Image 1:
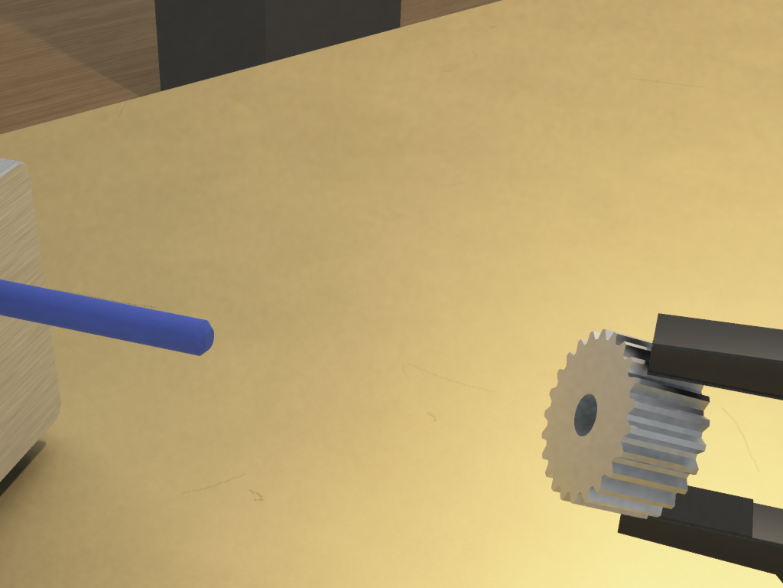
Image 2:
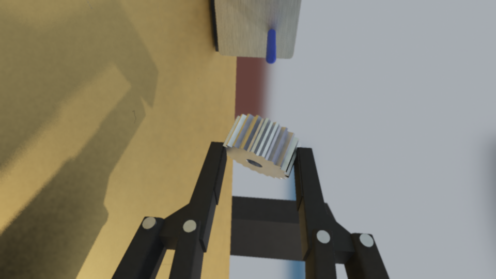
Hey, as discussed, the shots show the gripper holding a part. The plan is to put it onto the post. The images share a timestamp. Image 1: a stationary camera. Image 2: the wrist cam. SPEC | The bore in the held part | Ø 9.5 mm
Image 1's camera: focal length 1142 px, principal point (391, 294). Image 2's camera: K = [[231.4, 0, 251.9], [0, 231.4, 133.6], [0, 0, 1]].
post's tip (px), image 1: (209, 339)
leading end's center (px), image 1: (585, 415)
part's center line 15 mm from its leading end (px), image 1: (643, 429)
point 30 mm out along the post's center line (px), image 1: (330, 363)
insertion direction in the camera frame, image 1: [-0.96, -0.18, 0.22]
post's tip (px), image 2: (270, 60)
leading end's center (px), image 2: (267, 133)
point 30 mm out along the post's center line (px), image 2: (270, 78)
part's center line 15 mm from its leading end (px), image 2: (256, 157)
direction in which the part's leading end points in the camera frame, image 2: [0.40, -0.85, 0.33]
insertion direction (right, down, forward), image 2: [0.07, -0.69, 0.72]
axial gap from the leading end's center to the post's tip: 89 mm
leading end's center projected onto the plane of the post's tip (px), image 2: (270, 60)
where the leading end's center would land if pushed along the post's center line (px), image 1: (211, 339)
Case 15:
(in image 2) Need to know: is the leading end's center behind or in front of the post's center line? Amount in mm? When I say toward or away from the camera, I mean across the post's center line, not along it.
behind, 1 mm
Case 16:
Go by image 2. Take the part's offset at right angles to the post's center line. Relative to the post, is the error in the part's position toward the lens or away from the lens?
Away from the lens
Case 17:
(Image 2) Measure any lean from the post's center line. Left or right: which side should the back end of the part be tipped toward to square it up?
Right
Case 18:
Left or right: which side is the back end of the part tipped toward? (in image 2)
Left
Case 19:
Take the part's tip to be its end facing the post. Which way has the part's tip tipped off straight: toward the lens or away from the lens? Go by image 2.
Toward the lens, by 24.2°.
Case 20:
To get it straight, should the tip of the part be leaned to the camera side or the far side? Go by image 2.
Lean it 24.2° to the far side.
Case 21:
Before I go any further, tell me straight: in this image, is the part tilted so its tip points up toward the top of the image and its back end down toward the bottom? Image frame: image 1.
Yes
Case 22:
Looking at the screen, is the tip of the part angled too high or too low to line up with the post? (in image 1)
Too high
